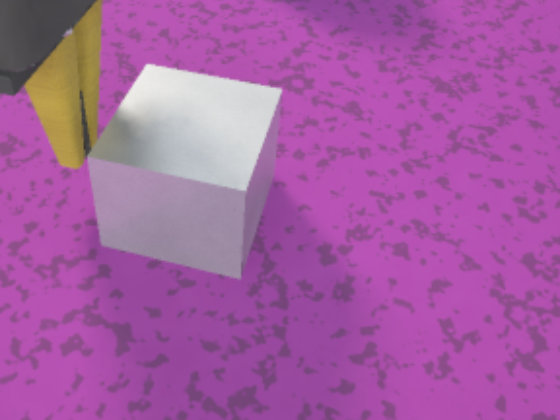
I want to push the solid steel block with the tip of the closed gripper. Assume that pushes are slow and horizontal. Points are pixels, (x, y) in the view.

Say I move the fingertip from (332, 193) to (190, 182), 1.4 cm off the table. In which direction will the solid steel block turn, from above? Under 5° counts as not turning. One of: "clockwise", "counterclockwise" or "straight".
straight
